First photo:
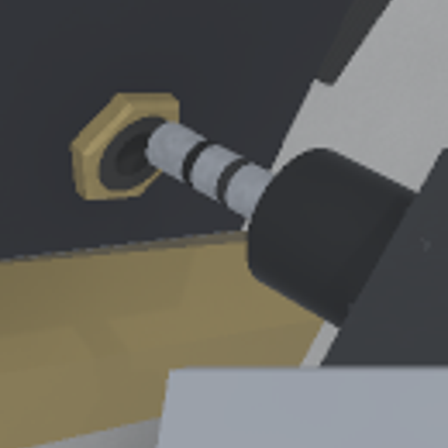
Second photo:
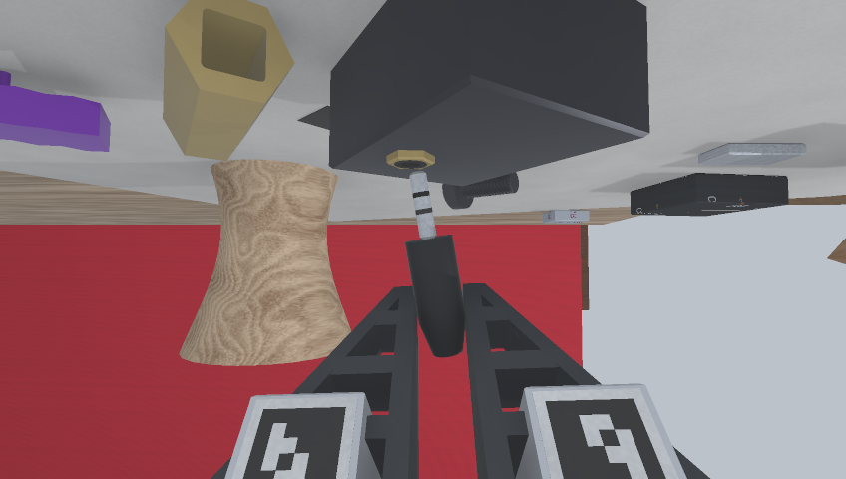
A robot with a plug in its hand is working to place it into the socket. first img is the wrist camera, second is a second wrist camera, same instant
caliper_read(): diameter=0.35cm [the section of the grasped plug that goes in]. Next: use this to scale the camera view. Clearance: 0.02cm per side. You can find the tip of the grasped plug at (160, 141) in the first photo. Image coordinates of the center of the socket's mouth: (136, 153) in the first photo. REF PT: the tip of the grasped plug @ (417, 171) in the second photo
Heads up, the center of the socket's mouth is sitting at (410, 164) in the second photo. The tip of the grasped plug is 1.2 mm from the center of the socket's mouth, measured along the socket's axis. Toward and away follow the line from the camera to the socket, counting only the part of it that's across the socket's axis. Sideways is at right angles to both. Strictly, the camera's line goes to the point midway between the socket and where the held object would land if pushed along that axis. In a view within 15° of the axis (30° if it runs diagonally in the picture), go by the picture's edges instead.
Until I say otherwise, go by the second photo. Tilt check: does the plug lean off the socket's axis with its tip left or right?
Left
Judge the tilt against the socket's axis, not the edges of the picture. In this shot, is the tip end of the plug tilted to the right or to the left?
It's tilted to the left.
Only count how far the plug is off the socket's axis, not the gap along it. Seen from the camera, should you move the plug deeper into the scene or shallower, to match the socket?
Shallower
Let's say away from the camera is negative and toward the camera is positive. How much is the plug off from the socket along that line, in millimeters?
-1.4 mm
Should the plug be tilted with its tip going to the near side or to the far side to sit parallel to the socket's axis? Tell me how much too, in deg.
Far side, 6 deg
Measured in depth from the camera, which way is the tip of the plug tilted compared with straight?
Toward the camera
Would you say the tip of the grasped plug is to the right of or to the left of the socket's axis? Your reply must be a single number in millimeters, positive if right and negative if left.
1.4
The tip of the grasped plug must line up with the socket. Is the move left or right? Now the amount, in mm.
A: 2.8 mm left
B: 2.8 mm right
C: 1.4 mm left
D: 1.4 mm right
C
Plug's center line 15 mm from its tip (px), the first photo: (310, 223)
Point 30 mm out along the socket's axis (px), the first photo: (420, 419)
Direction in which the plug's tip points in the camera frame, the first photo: [-0.77, -0.34, 0.54]
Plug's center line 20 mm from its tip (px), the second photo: (433, 266)
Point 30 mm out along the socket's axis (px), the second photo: (409, 313)
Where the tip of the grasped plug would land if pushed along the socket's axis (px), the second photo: (417, 165)
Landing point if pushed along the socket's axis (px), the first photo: (150, 132)
